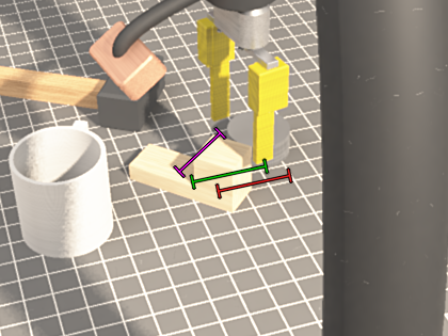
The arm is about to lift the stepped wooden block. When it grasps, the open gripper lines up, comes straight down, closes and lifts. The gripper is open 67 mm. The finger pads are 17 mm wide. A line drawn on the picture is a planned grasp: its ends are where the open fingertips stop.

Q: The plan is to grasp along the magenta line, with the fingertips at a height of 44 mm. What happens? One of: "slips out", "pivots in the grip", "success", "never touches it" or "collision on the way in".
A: success
